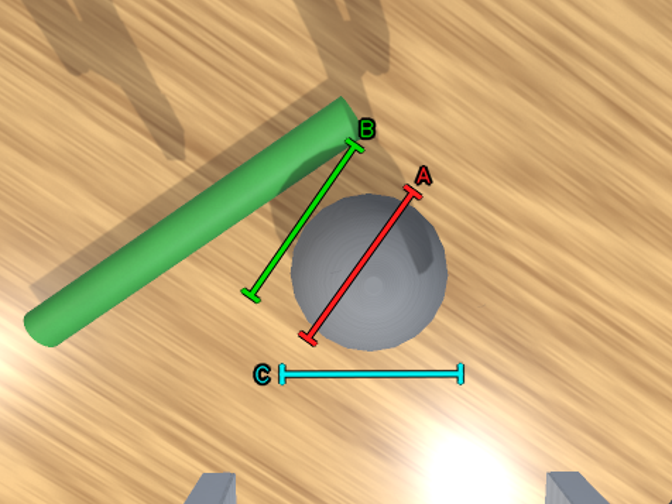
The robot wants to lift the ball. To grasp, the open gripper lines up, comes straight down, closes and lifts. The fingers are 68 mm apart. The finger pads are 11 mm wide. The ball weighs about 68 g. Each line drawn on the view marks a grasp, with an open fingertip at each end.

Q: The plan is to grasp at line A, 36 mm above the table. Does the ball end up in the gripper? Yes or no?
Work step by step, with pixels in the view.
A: Open fingertips: (307, 338) and (412, 192)
Way in: clear.
The fingers overlap it by 24 mm from their tips.
Width at the pads: 58 mm
Once gripped, the pads press on it about 10° from head-on.
Weight: about 68 g
Center of mass: (368, 272), 5 mm horizontally from the middle of where it's gripped
The pads can hold that.
Answer: Yes
